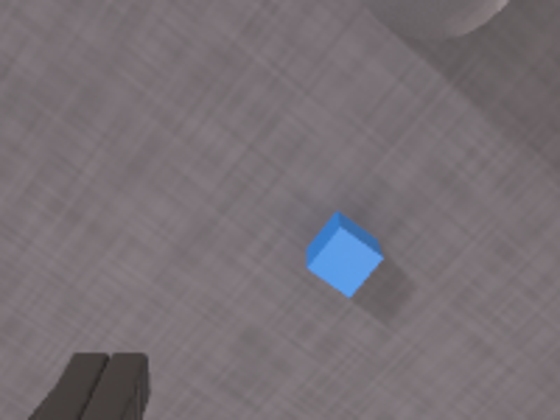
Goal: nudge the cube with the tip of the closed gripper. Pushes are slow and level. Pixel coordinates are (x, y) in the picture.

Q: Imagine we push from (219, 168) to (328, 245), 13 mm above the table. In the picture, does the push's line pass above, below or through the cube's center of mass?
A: Through it

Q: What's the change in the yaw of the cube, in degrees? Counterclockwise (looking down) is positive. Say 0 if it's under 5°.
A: 0
